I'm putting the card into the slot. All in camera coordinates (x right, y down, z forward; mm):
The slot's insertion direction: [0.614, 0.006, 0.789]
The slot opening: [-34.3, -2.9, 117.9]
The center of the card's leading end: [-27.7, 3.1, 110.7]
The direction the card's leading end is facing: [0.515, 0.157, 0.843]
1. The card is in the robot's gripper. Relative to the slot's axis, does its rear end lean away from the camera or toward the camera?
toward
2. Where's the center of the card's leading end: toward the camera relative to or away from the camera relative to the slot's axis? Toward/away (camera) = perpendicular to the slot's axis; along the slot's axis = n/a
toward
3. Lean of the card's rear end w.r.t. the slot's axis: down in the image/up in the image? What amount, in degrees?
up, 9°
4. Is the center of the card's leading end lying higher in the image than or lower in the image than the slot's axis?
lower
